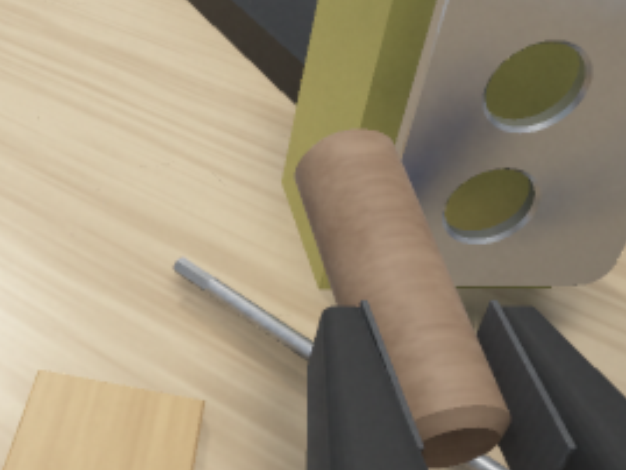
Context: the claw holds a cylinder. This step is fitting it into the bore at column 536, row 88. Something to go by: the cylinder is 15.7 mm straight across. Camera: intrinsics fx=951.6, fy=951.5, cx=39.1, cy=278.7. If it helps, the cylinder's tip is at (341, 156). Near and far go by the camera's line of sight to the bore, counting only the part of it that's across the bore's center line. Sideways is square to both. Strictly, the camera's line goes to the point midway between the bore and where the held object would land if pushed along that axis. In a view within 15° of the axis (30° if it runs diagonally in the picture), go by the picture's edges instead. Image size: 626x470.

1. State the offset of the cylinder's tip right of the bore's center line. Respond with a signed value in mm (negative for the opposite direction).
-30.6
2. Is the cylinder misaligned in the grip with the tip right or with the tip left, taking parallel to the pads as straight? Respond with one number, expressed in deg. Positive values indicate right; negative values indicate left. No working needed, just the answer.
-5.3
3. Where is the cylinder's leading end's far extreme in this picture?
(356, 173)
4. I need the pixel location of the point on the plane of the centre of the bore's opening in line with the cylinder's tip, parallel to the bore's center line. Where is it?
(312, 91)
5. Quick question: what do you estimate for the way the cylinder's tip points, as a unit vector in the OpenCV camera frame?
[-0.09, -0.81, 0.59]
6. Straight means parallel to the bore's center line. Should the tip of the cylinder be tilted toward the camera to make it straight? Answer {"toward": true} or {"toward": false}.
{"toward": false}
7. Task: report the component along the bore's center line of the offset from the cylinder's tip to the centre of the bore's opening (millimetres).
20.4 mm
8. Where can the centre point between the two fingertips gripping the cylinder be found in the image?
(416, 334)
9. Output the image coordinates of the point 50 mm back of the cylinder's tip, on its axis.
(449, 441)
